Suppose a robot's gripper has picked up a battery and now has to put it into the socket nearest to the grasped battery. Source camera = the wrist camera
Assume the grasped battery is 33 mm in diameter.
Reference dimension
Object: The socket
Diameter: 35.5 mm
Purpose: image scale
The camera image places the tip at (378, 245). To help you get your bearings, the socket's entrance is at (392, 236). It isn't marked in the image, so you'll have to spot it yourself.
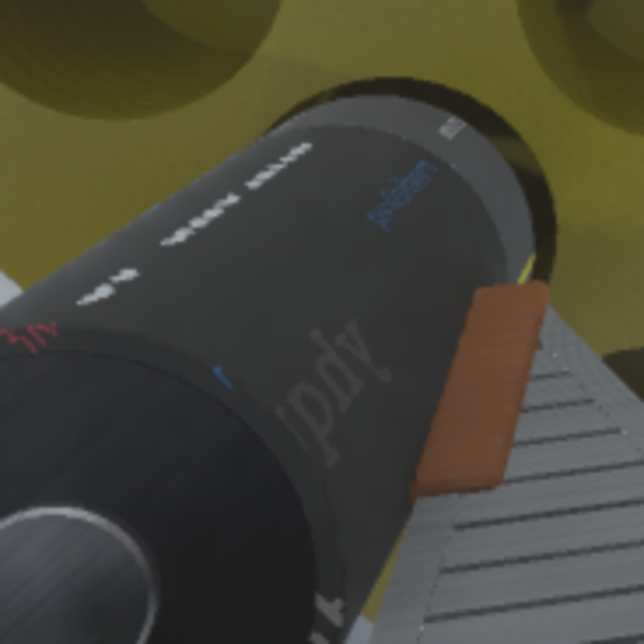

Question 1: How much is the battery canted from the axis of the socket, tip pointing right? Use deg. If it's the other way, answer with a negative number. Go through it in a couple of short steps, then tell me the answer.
Tip at (378, 245)
50 mm back along its center line: (153, 492)
If it were straight, that would be at (184, 486)
The difference has a component of 31.3 px left
At about 15.22 px/mm, that's 31.3 / 15.22 = 2.1 mm
Its back end leans asin(2.1 / 50) = 2° that way, so its tip points right
Answer: 2
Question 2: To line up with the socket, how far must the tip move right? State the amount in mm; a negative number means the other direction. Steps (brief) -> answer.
Tip at (378, 245), socket at (392, 236)
Gap along the axis ≈ 2.3 mm
Pushed straight in, it lands at (384, 238)
Its miss has a component of 7.8 px left
Scale that way ≈ 9.47 px/mm
Offset = 7.8 / 9.47 = 0.8 mm
Answer: 0.8
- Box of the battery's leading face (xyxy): [221, 95, 533, 392]
